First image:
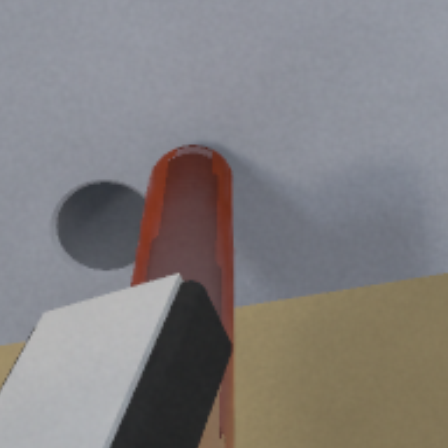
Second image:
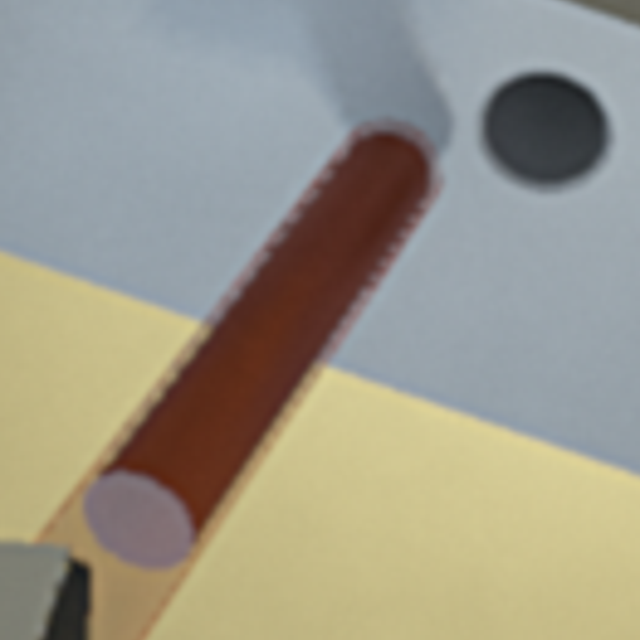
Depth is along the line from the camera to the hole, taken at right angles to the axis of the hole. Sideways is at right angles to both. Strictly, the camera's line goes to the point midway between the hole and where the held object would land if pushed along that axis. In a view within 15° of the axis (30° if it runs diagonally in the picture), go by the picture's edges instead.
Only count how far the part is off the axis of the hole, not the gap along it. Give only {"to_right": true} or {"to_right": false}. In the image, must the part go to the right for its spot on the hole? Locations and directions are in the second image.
{"to_right": true}
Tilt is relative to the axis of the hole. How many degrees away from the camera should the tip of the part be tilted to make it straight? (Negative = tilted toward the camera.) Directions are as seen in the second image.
6.2°
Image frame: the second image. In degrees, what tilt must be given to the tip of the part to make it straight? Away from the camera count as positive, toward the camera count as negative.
+6.2°
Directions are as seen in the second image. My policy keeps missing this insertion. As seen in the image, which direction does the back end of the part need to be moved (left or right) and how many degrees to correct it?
Right, 7.8 degrees
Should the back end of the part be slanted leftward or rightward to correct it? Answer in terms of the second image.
It should be slanted rightward.
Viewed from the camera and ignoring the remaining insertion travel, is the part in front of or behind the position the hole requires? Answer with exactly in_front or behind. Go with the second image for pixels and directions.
behind
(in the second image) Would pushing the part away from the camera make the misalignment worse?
Yes
